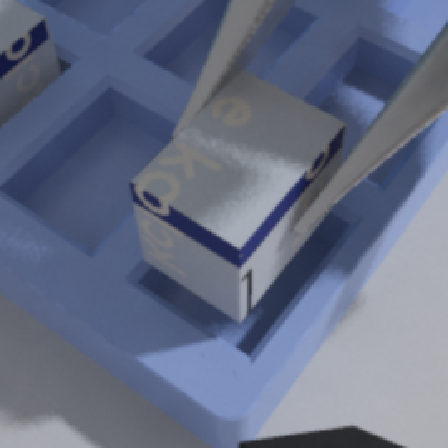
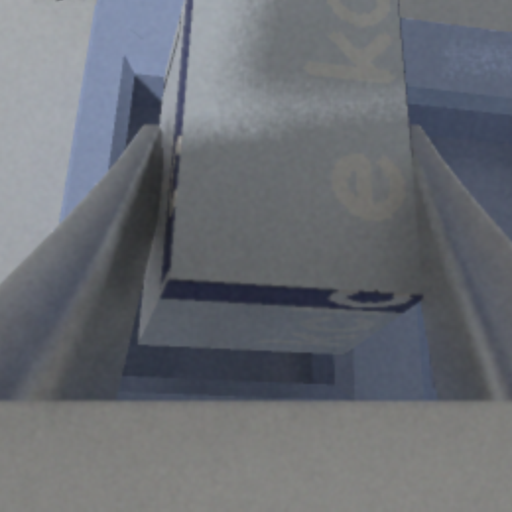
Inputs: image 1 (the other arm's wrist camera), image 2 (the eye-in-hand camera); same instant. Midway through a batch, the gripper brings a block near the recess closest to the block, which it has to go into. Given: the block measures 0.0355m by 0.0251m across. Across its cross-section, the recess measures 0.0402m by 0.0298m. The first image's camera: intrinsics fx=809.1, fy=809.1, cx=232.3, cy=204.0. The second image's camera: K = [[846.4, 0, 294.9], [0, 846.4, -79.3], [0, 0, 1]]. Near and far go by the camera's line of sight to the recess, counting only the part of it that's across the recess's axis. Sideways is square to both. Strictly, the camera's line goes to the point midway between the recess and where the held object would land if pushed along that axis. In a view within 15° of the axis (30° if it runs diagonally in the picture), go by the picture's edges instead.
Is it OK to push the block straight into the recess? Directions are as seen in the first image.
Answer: Yes. It's lined up and straight, so push it straight in.
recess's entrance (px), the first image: x=246, y=247
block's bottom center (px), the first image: x=241, y=232
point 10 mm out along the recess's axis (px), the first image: x=247, y=222
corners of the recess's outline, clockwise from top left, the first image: x=244, y=158, x=352, y=219, x=248, y=352, x=136, y=277
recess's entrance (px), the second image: x=229, y=212
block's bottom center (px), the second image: x=247, y=202
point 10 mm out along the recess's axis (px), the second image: x=243, y=186
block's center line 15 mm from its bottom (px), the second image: x=272, y=160
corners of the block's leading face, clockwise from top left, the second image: x=165, y=71, x=334, y=90, x=343, y=354, x=137, y=344
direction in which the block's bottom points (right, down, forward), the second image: [-0.24, 0.59, 0.77]
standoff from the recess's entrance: 4.5 mm
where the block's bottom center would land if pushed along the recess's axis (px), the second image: x=241, y=213
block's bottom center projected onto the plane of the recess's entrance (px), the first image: x=241, y=243
